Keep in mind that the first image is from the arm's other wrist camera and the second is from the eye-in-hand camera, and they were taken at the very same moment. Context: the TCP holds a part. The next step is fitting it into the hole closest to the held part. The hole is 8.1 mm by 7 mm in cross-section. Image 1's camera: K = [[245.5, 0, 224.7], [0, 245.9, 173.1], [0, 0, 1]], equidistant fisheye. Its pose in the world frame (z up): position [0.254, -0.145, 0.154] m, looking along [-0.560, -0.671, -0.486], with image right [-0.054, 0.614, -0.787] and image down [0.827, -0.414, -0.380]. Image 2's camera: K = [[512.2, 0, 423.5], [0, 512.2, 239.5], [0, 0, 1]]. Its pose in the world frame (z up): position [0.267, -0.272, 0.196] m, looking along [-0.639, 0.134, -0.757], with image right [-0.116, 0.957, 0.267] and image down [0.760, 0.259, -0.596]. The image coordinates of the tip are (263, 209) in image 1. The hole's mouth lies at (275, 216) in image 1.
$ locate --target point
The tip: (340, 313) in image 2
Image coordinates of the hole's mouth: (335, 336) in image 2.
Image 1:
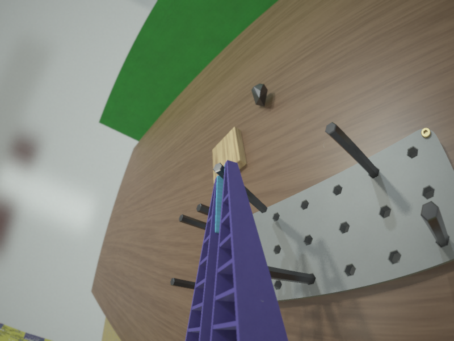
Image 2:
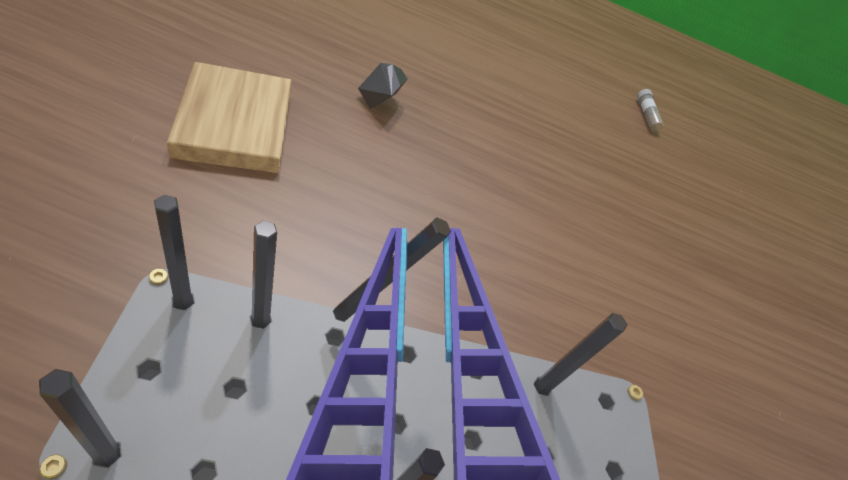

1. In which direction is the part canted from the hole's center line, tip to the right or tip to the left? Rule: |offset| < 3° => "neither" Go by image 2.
left
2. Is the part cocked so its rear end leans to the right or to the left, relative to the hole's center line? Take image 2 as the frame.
right
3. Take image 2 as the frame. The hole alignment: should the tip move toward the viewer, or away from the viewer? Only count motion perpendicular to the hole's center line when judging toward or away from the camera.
toward
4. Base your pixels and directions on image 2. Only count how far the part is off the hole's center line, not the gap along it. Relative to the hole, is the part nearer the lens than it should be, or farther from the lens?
Farther
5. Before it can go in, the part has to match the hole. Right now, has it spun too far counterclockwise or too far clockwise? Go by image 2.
counterclockwise
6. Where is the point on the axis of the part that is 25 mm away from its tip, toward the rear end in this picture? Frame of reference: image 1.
(249, 196)
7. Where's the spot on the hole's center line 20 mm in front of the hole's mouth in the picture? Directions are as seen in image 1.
(258, 210)
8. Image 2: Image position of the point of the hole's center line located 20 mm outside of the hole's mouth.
(342, 312)
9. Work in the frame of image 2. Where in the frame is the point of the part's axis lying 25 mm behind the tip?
(373, 285)
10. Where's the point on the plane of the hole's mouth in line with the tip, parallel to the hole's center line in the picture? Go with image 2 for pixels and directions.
(335, 330)
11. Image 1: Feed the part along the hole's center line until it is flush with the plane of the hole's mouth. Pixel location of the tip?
(275, 214)
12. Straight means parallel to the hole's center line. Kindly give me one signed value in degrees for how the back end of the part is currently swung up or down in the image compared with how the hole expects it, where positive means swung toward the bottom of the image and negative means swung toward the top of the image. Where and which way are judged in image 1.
-10.9°
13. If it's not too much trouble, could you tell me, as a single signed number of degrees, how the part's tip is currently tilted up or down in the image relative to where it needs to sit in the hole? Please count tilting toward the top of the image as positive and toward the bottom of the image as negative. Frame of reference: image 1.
-10.9°
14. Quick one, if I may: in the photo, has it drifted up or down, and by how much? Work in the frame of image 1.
Up, 1.9 mm
